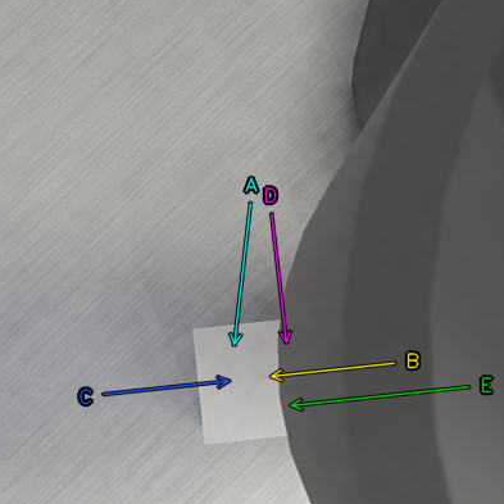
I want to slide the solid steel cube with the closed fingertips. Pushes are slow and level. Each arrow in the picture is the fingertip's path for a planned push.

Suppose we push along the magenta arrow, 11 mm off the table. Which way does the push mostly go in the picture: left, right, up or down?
down

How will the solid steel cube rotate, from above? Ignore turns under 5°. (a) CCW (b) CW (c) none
b
